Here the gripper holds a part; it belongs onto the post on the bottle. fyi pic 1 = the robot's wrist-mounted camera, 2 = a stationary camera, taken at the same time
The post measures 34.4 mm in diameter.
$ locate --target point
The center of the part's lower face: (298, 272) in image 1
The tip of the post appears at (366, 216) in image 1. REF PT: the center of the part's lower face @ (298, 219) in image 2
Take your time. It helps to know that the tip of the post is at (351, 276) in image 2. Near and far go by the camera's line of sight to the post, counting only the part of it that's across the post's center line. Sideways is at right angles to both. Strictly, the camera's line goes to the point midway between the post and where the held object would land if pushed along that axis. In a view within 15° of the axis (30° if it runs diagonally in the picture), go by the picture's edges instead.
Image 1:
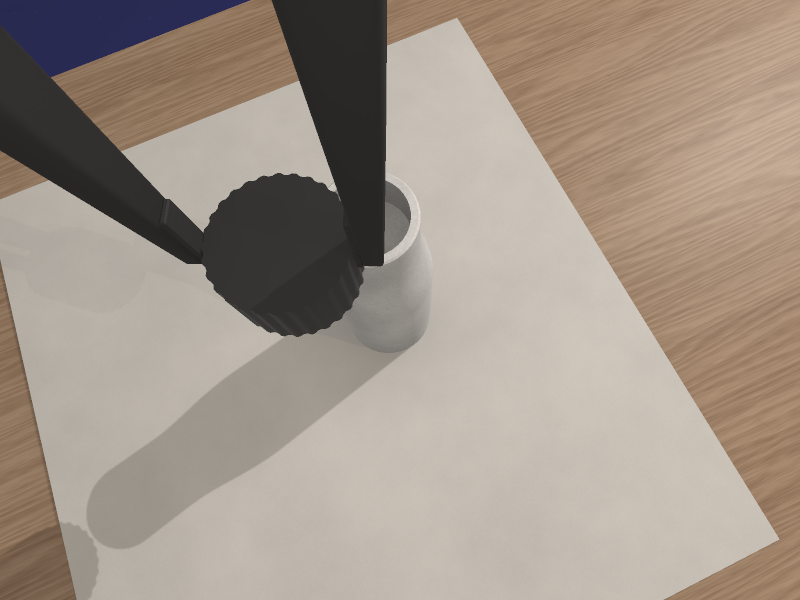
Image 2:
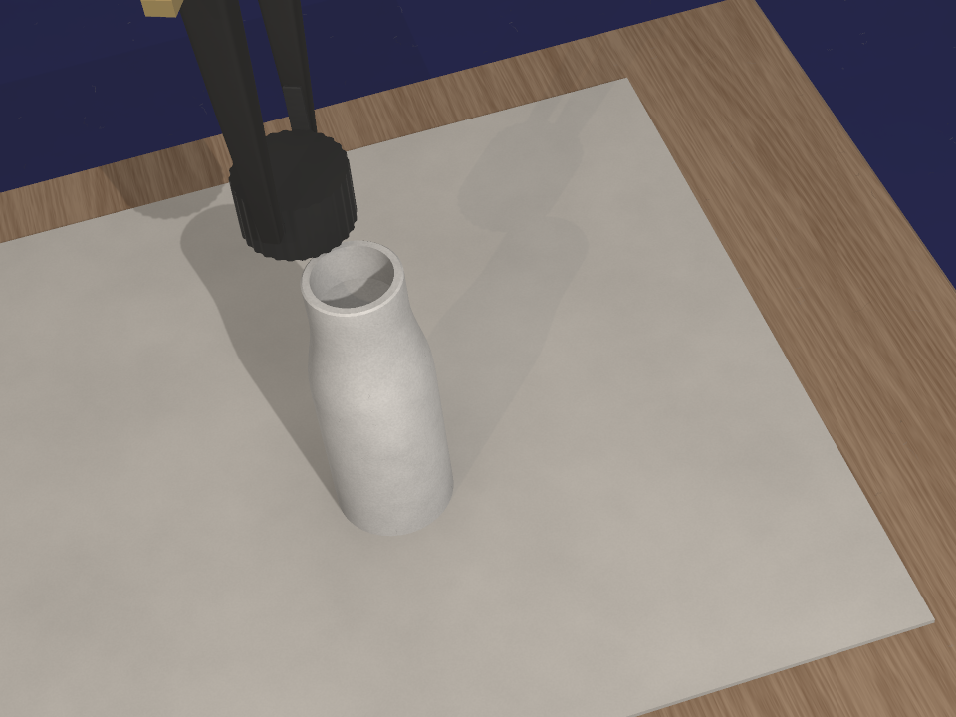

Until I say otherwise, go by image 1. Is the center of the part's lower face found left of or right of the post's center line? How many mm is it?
26 mm left

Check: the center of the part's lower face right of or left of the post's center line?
Left

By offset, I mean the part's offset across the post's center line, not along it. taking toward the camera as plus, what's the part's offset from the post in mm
+11 mm
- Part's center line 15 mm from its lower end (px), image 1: (284, 252)
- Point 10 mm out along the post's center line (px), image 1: (363, 201)
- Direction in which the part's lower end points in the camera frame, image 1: [0.05, 0.30, 0.95]
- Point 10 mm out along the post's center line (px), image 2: (347, 255)
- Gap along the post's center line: 6 mm
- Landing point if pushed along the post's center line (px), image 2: (301, 232)
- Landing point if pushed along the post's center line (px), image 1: (303, 279)

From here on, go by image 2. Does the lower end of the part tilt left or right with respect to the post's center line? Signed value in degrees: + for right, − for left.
-1.3

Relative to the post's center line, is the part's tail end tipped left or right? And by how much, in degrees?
1.3 degrees right
